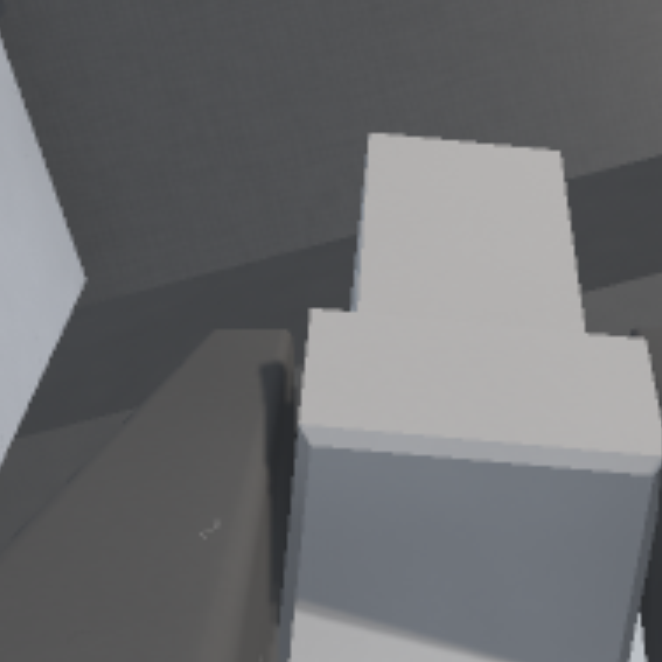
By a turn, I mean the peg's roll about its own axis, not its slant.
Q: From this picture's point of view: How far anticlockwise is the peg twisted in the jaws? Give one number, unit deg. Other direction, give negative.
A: -6

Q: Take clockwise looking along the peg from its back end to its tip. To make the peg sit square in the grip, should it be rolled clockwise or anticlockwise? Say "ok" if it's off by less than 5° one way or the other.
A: anticlockwise

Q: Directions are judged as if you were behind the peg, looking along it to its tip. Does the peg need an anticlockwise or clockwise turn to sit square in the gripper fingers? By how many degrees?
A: 6° anticlockwise
